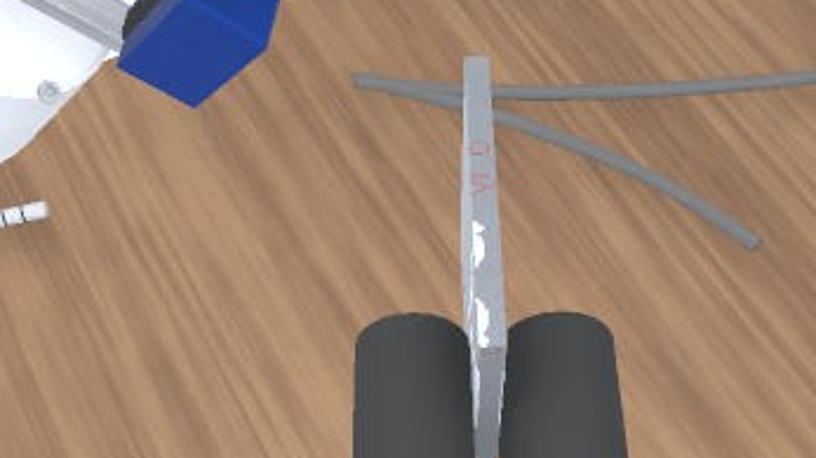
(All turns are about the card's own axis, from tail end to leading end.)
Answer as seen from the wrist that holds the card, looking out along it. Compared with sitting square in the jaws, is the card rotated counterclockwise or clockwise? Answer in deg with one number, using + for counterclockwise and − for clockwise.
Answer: 1
